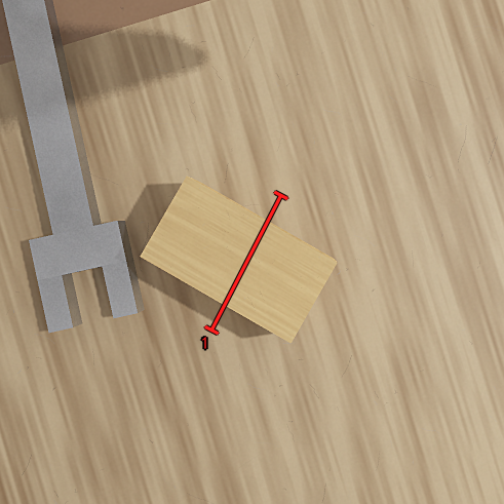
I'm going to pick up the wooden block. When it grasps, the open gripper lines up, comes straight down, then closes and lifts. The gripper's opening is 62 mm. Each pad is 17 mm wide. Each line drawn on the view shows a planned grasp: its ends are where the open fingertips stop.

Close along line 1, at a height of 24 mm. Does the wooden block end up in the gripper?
Yes.
